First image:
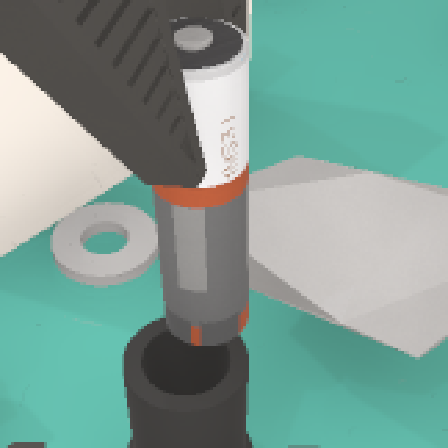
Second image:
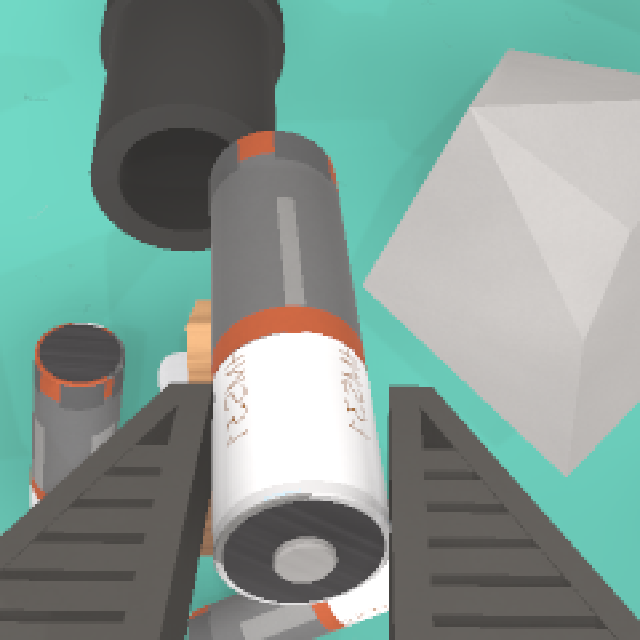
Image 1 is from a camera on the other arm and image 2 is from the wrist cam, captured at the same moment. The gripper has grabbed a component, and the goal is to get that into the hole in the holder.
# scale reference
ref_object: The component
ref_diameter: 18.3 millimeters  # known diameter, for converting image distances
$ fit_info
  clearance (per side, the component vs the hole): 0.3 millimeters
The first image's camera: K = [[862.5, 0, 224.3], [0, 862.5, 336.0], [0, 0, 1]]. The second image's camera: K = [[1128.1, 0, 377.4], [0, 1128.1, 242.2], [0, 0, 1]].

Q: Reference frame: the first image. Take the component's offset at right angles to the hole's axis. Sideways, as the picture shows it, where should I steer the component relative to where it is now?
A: Further left
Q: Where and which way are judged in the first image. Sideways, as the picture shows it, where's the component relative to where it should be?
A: Too far right
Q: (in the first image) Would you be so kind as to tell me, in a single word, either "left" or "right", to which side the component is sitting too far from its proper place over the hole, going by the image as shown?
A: right
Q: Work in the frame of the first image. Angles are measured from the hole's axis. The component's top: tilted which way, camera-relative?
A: Away from the camera.
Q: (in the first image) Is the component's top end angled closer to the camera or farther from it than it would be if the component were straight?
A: It's angled farther from the camera.
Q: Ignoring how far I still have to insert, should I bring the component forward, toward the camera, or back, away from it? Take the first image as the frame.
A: I should bring it forward.
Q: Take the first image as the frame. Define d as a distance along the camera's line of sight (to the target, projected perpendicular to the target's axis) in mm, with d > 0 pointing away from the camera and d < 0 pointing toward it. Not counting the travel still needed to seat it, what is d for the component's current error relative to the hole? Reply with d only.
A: 12
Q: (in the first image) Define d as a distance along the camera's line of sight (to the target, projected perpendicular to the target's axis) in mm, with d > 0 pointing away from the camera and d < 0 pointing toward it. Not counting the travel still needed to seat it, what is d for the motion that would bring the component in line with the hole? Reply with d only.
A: -12
